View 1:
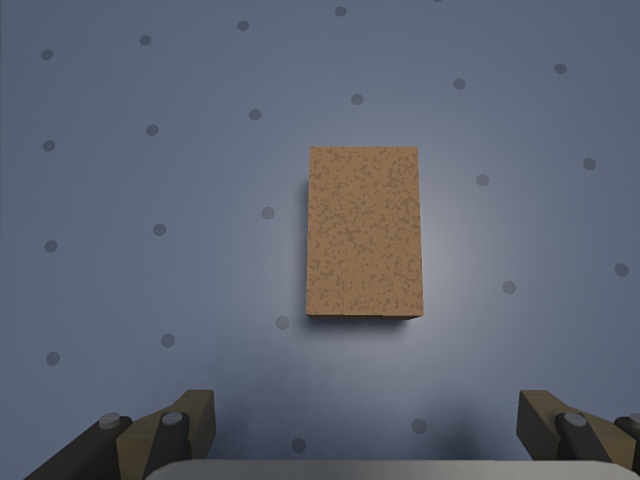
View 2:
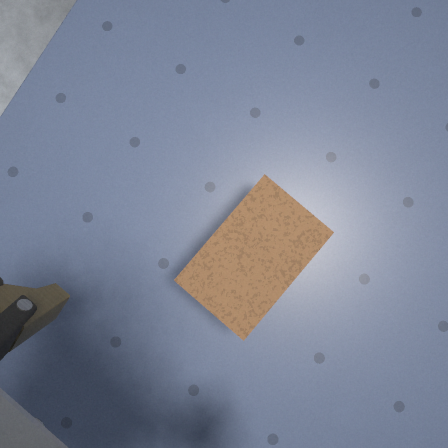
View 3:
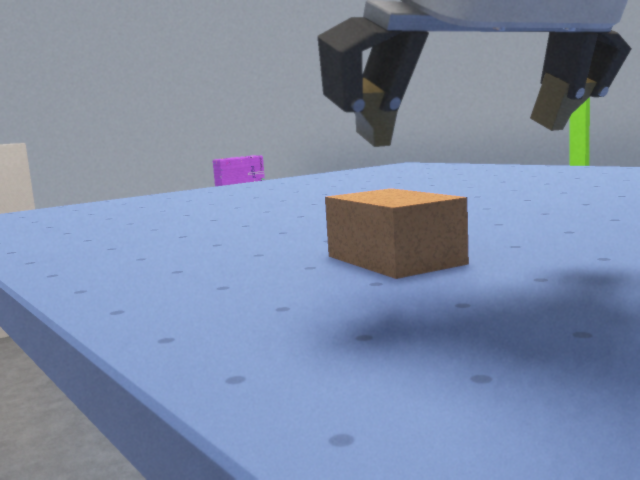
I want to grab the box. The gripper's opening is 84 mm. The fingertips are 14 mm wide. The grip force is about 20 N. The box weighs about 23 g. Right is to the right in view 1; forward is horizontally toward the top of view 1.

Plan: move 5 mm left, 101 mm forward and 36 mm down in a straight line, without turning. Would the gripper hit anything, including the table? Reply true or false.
false
